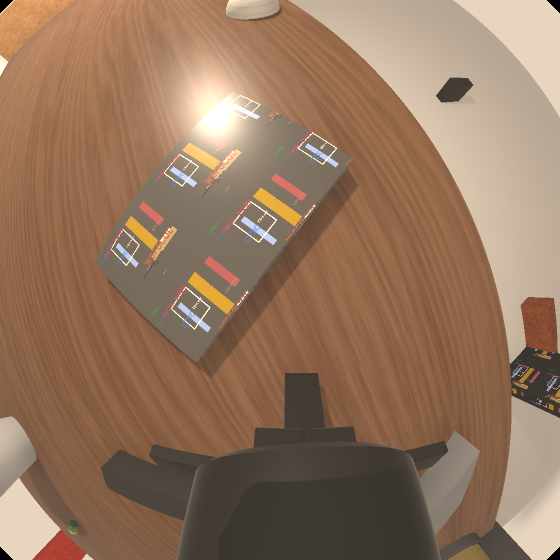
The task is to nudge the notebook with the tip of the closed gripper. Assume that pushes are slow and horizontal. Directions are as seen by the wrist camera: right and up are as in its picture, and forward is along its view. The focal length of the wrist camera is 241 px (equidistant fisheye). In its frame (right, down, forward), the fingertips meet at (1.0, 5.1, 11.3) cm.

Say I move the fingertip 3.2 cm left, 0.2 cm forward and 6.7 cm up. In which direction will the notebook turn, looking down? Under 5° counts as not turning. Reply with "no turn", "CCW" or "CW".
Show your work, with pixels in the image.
The push goes from (300, 382) to (234, 248).
In the image, it goes mostly up.
The center of mass is at (211, 208).
The push's line passes through the center of mass.
Pushing up, through the center of mass, slides it with almost no turn.
Answer: no turn
